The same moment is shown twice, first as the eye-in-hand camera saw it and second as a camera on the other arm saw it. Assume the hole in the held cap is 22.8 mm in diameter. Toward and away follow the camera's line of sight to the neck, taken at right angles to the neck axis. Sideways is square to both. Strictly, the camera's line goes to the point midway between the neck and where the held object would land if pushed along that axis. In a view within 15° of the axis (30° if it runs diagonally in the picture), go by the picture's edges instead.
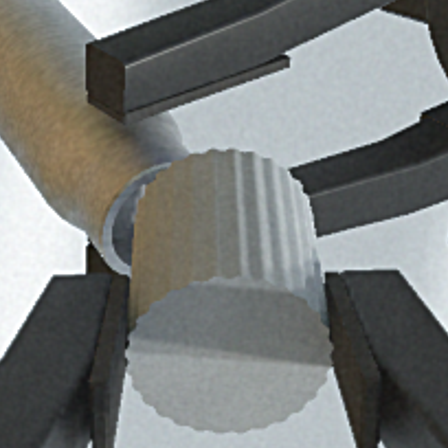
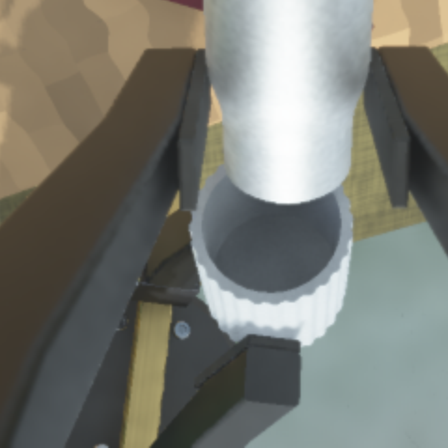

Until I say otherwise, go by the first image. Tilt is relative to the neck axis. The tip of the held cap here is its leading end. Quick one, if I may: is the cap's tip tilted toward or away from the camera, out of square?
Away

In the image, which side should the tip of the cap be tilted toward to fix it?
Left

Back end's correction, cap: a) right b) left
a
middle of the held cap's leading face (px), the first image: [223, 224]
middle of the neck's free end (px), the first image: [163, 223]
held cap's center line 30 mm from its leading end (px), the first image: [229, 357]
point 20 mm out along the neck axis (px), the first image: [224, 295]
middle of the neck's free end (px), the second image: [287, 161]
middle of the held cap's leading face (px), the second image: [271, 222]
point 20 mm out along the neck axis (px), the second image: [286, 250]
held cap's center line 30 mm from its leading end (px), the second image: [275, 280]
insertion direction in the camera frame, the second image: [0.01, -0.88, -0.48]
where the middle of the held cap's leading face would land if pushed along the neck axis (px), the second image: [271, 187]
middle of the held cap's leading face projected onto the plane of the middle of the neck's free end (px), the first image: [202, 200]

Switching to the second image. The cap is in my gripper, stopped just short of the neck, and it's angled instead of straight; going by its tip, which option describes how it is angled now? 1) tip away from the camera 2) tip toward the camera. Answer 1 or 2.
2

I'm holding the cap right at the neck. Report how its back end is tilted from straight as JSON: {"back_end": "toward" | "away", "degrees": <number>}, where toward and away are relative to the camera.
{"back_end": "away", "degrees": 26}
